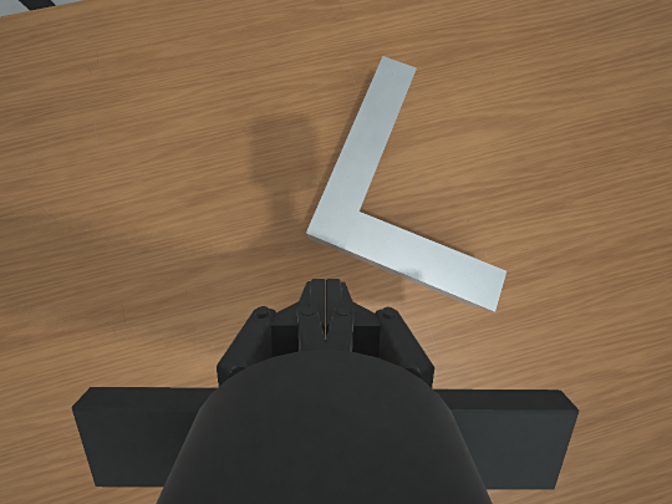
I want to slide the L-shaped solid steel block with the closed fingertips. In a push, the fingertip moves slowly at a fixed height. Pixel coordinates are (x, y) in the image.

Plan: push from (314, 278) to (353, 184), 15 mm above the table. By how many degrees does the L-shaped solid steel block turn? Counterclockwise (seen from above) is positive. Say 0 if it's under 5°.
-19
